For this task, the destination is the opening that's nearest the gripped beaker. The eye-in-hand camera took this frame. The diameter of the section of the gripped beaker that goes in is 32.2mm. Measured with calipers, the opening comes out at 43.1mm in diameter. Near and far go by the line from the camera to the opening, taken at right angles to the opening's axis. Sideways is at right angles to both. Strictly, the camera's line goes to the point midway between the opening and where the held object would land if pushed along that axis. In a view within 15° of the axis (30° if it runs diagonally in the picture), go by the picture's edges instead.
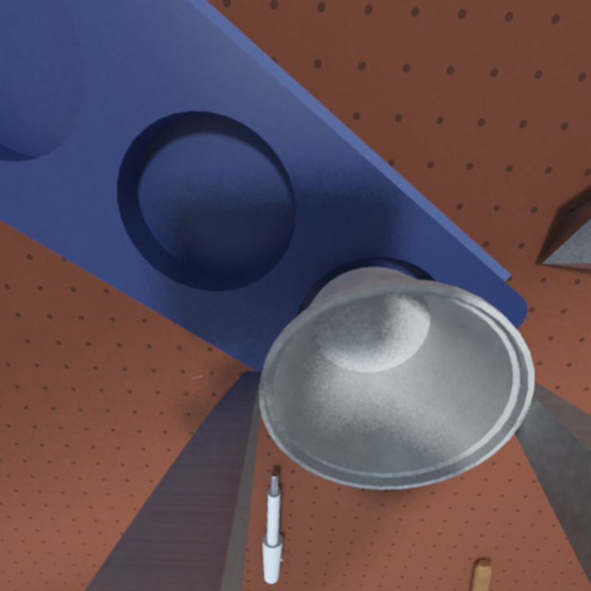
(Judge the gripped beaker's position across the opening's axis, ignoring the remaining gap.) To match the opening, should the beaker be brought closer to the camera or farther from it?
Farther
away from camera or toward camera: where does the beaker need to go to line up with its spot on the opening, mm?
away from camera, 5.6 mm
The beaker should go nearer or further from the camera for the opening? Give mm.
Further, 5.6 mm.
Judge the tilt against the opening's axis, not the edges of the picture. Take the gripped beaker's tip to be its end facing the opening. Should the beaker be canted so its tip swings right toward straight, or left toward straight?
Left
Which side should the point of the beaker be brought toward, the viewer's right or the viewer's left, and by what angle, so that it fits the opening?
The viewer's left, 2.1°
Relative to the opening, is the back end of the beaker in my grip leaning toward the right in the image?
No
